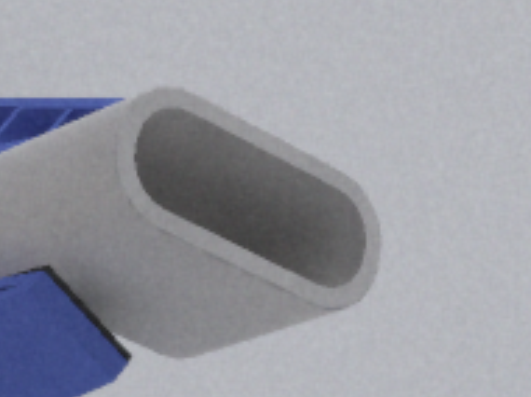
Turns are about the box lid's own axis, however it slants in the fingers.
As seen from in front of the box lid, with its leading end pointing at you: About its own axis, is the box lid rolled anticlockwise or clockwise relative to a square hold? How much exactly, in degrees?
22° anticlockwise

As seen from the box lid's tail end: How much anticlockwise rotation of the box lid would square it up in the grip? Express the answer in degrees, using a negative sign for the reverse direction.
22

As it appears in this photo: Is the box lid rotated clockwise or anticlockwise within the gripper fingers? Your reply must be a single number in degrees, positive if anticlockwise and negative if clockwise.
22
